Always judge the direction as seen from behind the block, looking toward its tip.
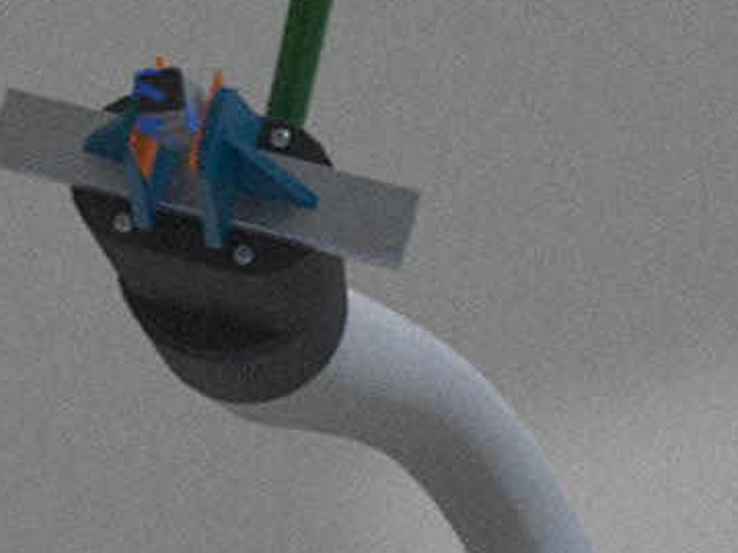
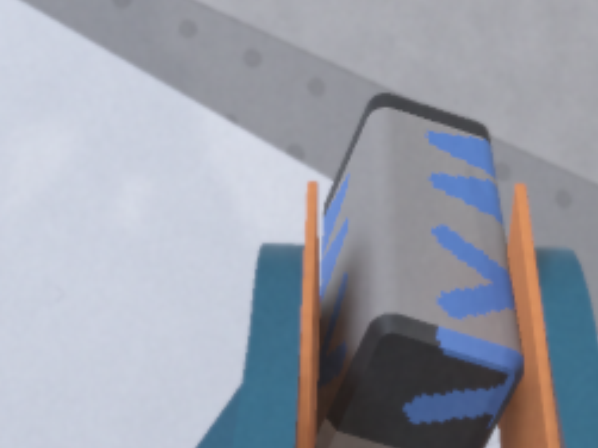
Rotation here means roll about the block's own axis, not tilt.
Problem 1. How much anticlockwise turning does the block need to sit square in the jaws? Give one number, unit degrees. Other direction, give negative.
20
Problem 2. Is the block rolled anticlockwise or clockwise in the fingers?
clockwise
